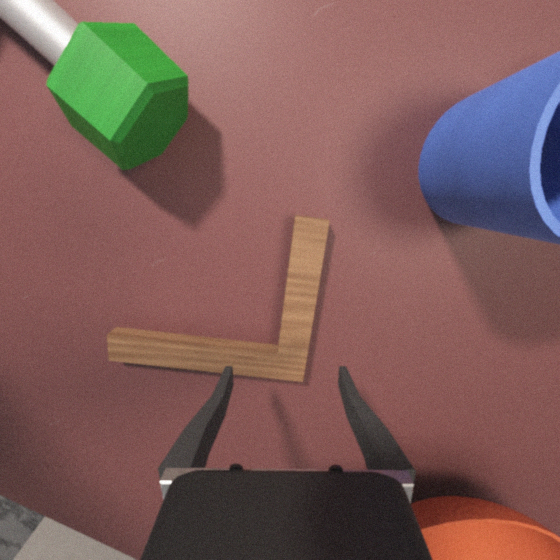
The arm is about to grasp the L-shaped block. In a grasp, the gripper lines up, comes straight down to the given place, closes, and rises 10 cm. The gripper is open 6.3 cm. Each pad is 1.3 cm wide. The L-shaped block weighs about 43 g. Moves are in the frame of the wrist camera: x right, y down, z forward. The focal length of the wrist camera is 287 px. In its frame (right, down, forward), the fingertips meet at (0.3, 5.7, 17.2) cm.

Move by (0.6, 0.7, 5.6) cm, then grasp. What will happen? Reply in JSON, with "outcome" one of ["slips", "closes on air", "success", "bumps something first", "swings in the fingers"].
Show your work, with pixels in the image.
Open fingertips: (251, 360) and (331, 360)
Their height above the table: 0.4 cm
Way in: a finger hits the L-shaped block at (250, 374).
Answer: {"outcome": "bumps something first"}

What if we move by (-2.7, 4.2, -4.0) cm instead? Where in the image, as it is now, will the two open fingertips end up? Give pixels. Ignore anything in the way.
(160, 494) and (297, 496)

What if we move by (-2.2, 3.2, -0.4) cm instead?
(193, 431) and (301, 432)

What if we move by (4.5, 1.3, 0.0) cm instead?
(307, 396) and (413, 397)

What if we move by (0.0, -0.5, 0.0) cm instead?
(233, 366) and (338, 367)

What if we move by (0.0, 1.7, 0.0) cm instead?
(233, 403) and (338, 403)

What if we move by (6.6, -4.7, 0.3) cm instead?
(341, 297) and (445, 297)

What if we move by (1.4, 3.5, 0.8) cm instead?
(258, 426) and (358, 427)

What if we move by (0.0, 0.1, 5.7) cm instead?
(244, 352) and (323, 353)
